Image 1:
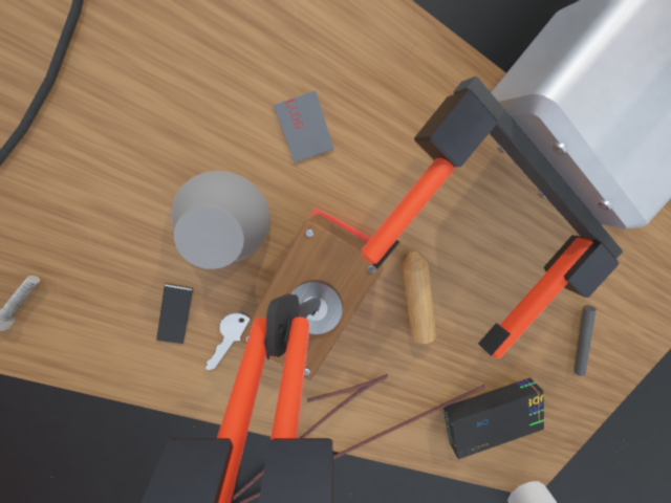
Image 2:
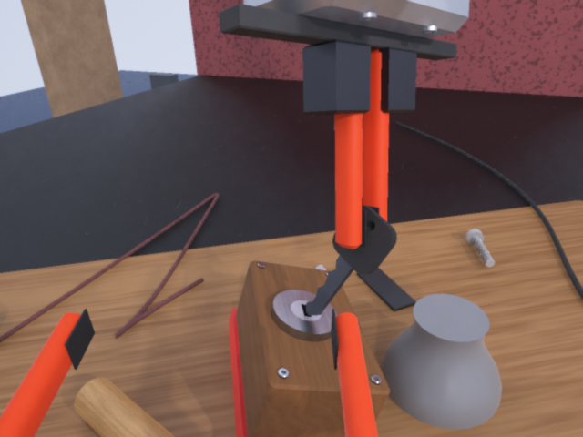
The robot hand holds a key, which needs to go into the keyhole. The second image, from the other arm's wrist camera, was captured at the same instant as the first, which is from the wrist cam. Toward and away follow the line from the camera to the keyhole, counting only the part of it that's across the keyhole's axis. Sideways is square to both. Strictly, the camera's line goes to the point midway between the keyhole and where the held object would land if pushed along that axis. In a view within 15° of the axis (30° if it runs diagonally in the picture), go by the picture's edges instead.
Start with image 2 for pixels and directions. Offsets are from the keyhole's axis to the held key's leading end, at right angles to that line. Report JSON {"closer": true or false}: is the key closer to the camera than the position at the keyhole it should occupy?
{"closer": true}

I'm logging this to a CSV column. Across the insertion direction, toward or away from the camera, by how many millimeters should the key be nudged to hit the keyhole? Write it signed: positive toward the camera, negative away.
-4.1

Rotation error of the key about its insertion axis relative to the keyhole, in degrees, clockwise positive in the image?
-30.1

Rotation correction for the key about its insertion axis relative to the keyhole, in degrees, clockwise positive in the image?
+30.1

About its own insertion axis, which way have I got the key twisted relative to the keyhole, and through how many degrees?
Counterclockwise, through 30.1 degrees.

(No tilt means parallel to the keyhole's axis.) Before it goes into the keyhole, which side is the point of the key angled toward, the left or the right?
It's angled toward the left.

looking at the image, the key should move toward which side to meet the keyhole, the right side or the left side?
the left side

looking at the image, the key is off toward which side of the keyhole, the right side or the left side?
the right side
